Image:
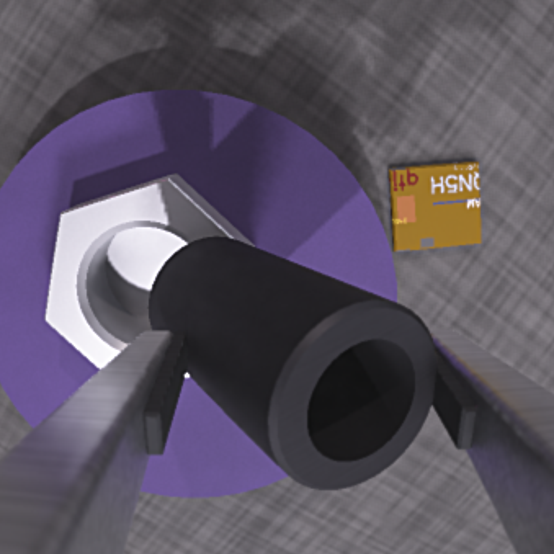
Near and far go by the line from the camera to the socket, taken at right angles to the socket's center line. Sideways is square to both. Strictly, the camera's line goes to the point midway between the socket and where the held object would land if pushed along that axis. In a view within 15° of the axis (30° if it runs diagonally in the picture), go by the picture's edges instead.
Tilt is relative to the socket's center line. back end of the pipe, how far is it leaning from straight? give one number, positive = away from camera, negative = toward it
-13°
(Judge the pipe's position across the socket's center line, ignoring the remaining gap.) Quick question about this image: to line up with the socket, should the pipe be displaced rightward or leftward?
It should be displaced leftward.
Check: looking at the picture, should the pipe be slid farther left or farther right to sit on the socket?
Farther left
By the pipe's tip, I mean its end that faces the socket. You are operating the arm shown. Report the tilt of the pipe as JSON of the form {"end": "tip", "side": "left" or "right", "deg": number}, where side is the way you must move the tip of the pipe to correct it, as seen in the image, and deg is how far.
{"end": "tip", "side": "right", "deg": 23}
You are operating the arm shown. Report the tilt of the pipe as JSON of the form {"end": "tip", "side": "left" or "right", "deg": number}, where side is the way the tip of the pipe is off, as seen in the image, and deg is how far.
{"end": "tip", "side": "left", "deg": 23}
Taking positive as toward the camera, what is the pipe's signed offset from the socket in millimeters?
+8.1 mm
